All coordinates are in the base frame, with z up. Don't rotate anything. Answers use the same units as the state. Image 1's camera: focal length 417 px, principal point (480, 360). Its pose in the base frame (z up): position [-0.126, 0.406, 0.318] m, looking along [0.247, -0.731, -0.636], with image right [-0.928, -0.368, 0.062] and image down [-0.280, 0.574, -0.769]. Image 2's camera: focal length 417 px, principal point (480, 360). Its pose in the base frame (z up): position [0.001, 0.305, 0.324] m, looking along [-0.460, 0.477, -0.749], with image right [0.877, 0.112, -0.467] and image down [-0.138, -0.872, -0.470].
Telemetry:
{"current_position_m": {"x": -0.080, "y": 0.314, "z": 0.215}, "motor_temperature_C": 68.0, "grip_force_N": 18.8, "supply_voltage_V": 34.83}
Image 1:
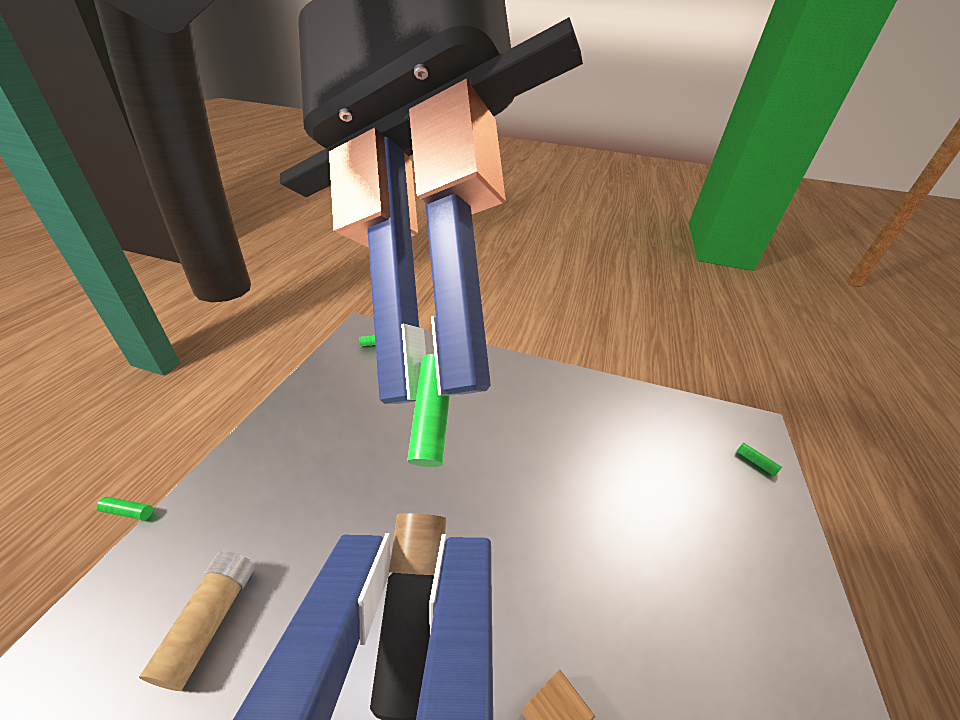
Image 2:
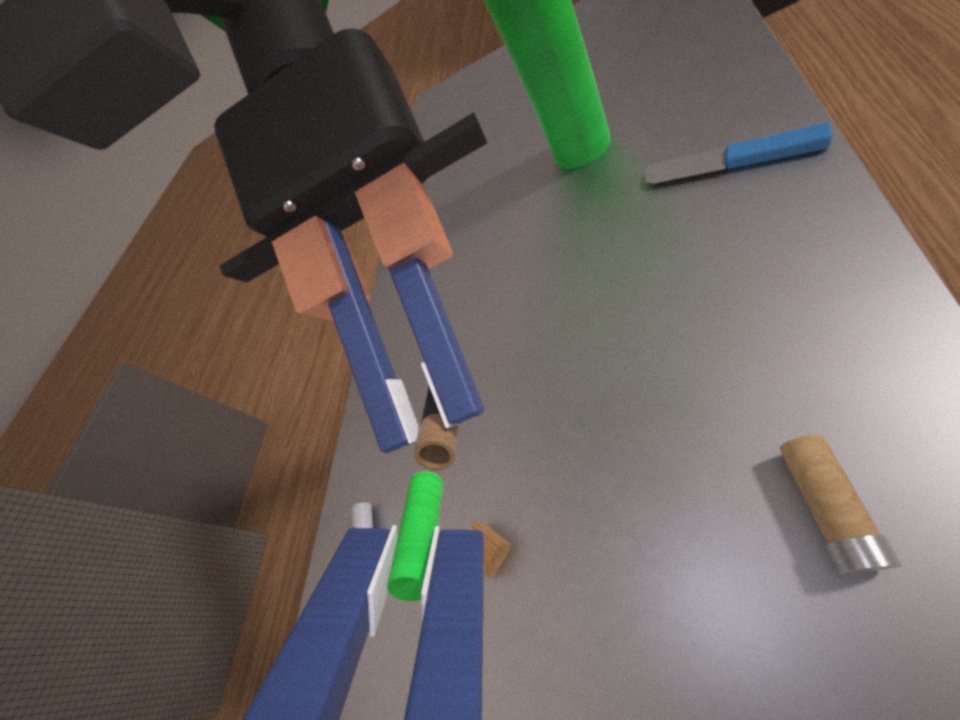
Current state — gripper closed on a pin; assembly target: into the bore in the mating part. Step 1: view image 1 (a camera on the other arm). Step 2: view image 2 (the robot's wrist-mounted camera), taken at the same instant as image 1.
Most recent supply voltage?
34.83 V

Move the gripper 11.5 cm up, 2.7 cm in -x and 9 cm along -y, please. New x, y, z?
{"x": -0.107, "y": 0.224, "z": 0.330}
